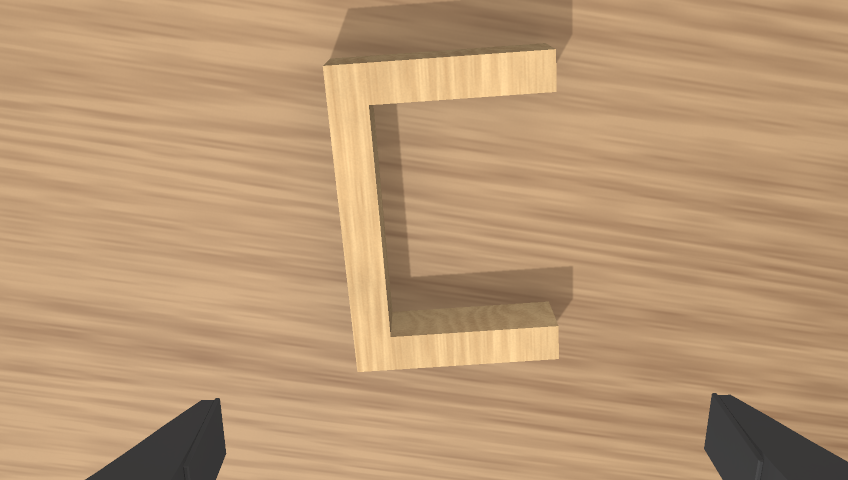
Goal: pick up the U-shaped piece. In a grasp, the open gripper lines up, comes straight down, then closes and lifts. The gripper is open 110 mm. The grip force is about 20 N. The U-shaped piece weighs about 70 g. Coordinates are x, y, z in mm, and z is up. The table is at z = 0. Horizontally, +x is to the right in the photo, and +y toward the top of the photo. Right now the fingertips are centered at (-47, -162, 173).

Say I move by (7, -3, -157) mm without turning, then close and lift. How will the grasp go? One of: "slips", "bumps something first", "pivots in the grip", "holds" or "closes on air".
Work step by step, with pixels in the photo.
Open fingertips: (330, 221) and (588, 219)
Their height above the table: 16 mm
Way in: clear.
The fingers overlap it by 10 mm from their tips.
Width at the pads: 16 mm
Once gripped, the pads press on it head-on.
Weight: about 70 g
Center of mass: (417, 215), 23 mm horizontally from the middle of where it's gripped
The pads can hold that.
Answer: holds

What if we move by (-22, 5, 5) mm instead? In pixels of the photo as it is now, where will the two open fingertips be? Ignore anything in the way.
(114, 419) and (619, 414)

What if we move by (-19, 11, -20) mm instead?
(160, 343) and (606, 339)

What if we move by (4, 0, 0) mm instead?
(241, 425) and (725, 420)

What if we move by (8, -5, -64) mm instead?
(299, 321) and (654, 317)

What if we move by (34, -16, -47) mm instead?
(382, 379) and (757, 376)
